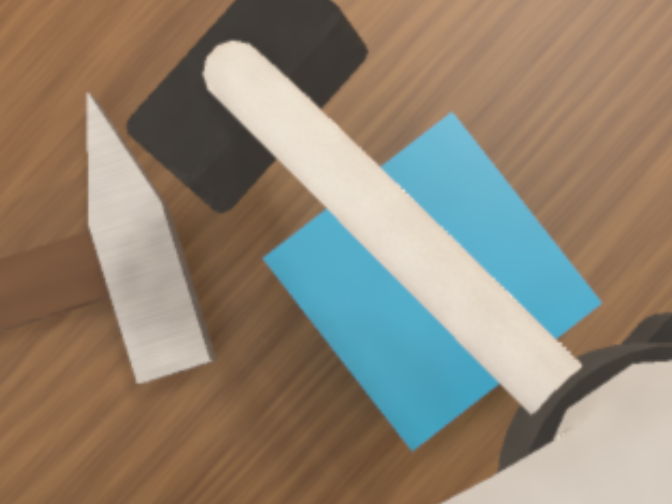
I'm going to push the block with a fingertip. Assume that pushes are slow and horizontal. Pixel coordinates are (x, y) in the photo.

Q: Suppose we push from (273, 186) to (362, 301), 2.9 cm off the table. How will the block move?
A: It slides, and turns counterclockwise by about 25° (seen from above).

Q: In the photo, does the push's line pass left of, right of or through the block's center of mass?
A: Left of it

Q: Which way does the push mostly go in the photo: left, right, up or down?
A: down
